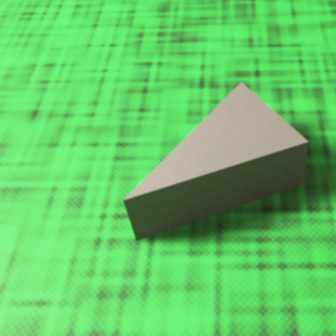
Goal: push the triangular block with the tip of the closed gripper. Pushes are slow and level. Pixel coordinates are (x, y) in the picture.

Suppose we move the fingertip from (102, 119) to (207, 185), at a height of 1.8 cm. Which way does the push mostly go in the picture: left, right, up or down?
right

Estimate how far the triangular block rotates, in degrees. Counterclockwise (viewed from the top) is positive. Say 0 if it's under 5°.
54
